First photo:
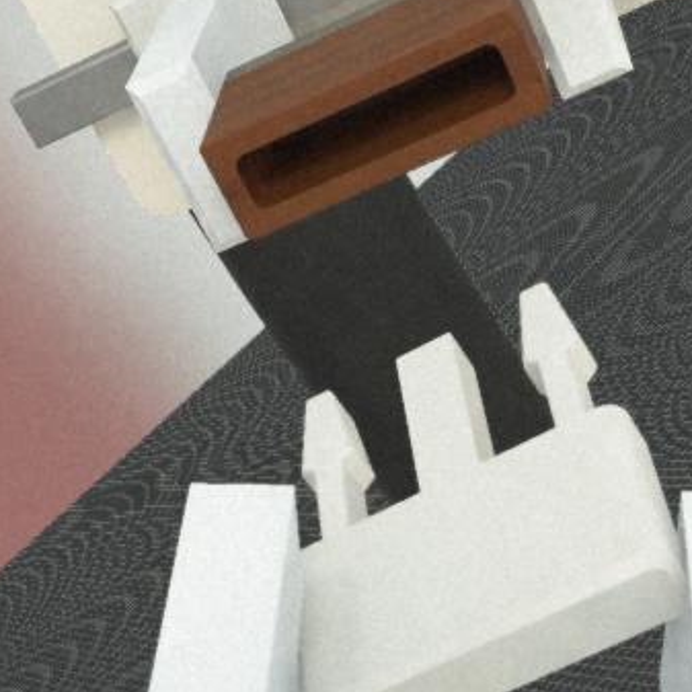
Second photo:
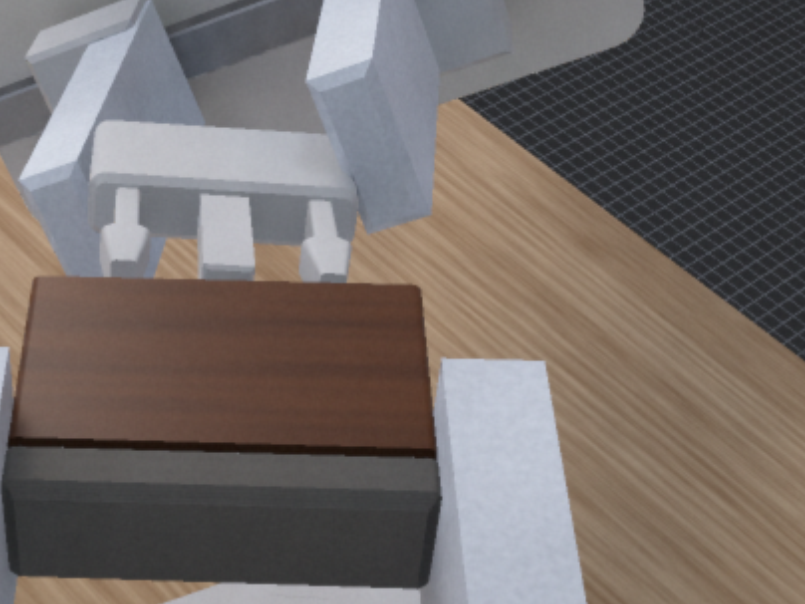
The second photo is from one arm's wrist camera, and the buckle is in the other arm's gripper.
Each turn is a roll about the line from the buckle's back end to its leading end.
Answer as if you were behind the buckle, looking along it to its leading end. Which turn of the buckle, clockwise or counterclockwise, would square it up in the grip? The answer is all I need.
Clockwise
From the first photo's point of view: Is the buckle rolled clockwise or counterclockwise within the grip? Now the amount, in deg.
Counterclockwise, 27°
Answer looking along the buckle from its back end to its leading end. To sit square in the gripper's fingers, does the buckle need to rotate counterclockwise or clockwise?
Clockwise
